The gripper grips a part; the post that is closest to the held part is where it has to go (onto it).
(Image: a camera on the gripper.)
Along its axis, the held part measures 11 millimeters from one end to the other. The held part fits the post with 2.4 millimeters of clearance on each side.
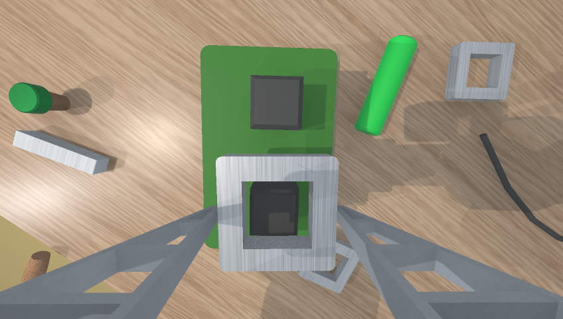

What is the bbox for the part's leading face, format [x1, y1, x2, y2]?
[223, 153, 331, 255]
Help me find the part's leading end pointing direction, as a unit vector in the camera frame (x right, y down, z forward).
[-0.01, -0.12, 0.99]
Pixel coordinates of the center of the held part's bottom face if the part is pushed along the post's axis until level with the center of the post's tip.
(277, 204)
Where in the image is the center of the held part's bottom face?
(277, 206)
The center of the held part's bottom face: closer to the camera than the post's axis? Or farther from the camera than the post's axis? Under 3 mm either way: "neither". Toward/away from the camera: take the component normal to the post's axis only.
Closer
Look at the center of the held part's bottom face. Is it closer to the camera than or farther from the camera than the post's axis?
Closer
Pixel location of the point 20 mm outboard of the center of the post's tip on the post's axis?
(272, 236)
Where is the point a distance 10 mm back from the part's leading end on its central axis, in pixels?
(277, 215)
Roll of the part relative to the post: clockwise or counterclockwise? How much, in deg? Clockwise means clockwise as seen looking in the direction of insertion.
Counterclockwise, 1°
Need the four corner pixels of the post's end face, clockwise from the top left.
(253, 194), (295, 195), (293, 234), (253, 233)
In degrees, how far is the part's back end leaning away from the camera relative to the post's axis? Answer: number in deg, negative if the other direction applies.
0
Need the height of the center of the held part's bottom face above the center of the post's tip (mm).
2.8 mm
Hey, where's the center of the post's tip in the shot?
(273, 214)
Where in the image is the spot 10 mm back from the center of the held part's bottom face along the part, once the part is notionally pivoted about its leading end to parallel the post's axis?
(277, 215)
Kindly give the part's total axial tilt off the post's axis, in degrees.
0°
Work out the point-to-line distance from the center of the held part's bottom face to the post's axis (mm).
5.5 mm
